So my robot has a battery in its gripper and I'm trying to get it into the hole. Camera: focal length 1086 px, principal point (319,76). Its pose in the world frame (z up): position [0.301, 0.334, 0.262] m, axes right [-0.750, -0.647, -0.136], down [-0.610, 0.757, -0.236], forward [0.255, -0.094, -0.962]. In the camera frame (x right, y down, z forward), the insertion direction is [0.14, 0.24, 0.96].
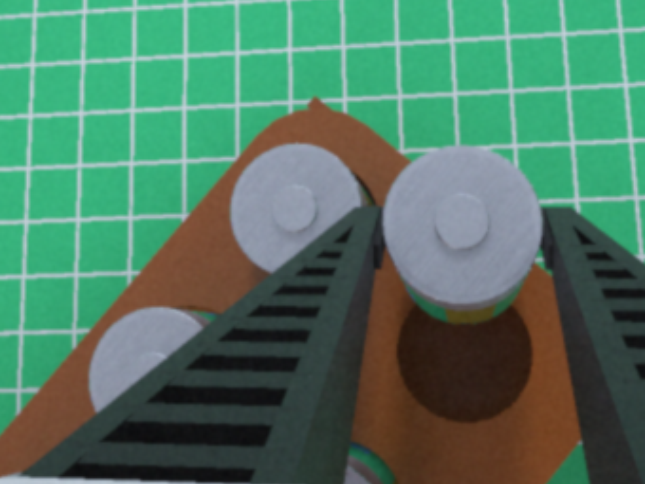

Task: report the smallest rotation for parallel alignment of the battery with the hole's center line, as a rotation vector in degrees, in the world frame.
[-2, -1, 0]
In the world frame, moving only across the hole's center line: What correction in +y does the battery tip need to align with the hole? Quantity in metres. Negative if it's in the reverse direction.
0.0142
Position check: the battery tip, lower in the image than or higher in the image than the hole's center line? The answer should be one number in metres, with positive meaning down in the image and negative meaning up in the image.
-0.0186
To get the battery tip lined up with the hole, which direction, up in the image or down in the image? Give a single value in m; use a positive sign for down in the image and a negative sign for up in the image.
0.0186
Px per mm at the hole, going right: 4.8
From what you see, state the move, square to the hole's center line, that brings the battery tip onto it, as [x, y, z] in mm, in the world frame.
[-11.9, 14.2, 0.0]
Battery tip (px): (462,260)
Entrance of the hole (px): (464,352)
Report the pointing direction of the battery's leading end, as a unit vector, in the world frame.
[-0.02, 0.04, -1.00]
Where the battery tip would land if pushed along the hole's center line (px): (462,262)
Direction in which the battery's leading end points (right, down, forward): [0.13, 0.28, 0.95]
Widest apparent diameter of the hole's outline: 141 px
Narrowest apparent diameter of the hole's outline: 135 px
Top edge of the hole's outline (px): (462,283)
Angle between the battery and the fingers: 28°
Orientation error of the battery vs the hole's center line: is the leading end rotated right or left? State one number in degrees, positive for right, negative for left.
-1
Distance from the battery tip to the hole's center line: 0.0186 m
